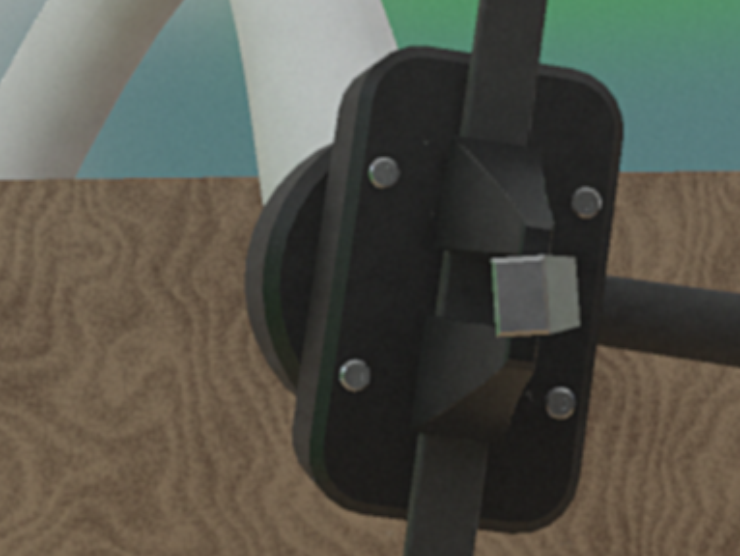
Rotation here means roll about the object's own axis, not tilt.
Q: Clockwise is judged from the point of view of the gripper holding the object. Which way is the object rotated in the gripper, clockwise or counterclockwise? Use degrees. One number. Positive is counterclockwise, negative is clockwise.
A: -11
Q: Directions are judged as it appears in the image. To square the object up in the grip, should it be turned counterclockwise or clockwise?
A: clockwise
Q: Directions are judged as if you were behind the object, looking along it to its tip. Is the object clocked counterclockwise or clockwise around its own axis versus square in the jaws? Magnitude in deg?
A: clockwise, 11°
